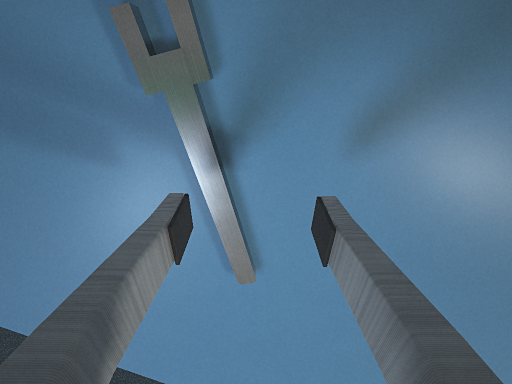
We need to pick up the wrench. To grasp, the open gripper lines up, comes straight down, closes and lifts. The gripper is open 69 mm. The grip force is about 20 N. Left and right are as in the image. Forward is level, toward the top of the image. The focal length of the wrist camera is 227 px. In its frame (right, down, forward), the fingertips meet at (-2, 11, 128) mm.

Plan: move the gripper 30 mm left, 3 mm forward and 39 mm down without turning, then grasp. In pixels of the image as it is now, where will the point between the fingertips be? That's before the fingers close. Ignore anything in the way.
(210, 176)

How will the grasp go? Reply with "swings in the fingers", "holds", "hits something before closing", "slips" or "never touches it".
holds

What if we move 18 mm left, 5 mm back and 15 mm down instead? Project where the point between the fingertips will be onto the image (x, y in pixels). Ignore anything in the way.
(224, 204)

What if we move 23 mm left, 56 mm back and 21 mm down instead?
(223, 256)
